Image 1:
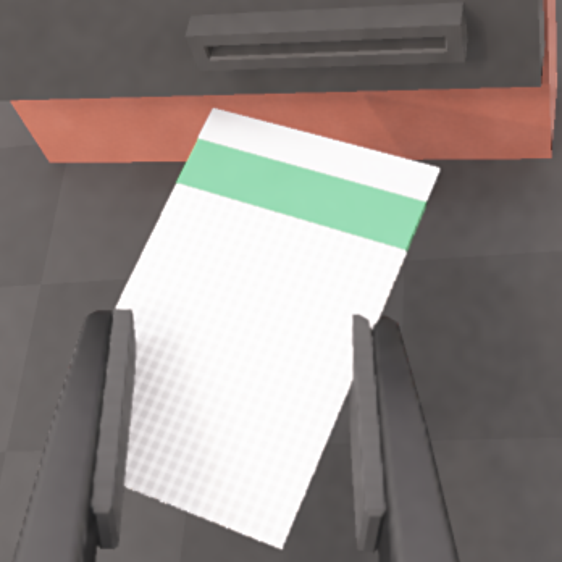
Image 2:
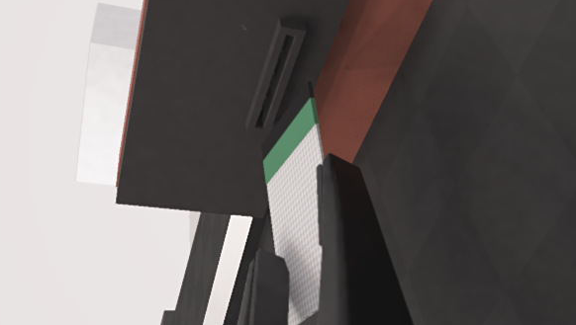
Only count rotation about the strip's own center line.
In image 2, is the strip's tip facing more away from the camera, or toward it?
Away
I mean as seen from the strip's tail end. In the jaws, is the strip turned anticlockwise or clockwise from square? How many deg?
14 deg anticlockwise
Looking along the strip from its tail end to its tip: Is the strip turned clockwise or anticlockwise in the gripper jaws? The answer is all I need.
Anticlockwise
